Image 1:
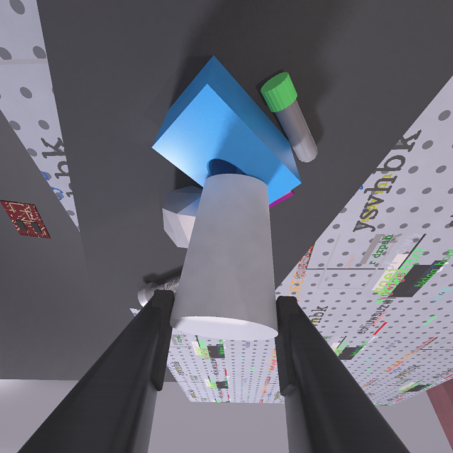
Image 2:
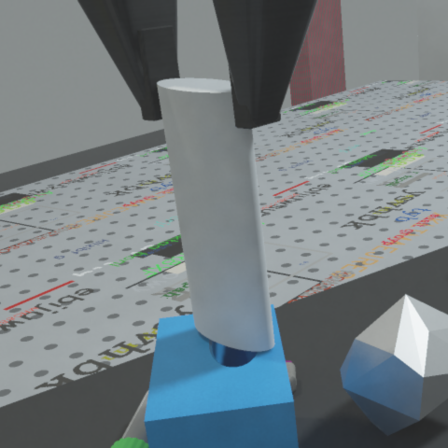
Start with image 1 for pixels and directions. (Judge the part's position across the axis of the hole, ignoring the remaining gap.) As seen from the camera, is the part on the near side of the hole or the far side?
far

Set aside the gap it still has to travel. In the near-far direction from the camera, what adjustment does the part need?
Move it nearer the camera.

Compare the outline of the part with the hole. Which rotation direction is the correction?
Clockwise

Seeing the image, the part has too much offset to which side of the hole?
The right

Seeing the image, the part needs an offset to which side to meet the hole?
The left

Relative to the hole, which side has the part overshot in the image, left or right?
Right

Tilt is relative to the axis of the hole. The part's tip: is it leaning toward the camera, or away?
away

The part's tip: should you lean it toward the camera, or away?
toward

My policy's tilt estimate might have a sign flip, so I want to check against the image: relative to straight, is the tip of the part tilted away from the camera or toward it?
The tip is tilted away from the camera.

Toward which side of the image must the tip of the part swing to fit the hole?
Left
